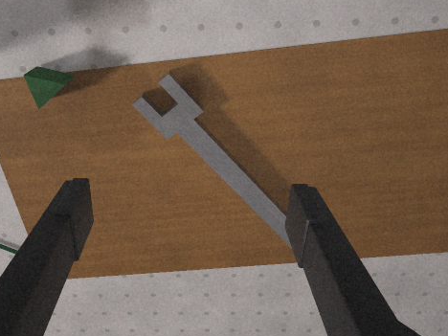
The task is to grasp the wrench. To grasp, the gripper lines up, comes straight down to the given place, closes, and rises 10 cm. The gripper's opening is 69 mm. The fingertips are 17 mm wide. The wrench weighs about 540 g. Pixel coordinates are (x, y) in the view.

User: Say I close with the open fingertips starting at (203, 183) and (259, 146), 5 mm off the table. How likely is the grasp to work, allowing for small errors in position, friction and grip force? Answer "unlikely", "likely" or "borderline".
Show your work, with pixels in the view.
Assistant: Way in: clear.
The fingers overlap it by 7 mm from their tips.
Width at the pads: 20 mm
Once gripped, the pads press on it head-on.
Weight: about 540 g
Center of mass: (227, 167), 1 mm horizontally from the middle of where it's gripped
The pads can hold that.
Answer: likely
